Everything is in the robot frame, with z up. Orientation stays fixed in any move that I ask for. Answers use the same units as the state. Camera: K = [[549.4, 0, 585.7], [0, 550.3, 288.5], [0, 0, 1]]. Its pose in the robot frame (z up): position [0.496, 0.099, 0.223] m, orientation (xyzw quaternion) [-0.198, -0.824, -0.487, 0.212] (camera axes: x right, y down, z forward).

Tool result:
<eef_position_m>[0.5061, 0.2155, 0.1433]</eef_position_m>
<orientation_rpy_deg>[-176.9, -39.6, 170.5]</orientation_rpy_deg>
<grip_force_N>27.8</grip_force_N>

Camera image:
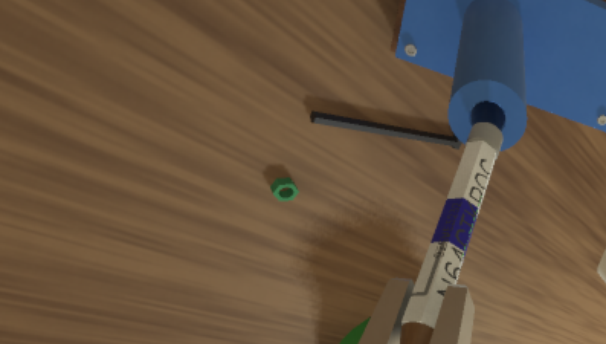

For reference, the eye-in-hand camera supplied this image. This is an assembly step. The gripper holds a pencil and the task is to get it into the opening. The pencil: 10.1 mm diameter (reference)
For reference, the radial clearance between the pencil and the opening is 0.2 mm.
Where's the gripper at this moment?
[0.5061, 0.2155, 0.1433]
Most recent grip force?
27.8 N
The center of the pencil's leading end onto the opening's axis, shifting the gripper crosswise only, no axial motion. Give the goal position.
[0.5046, 0.2119, 0.1427]
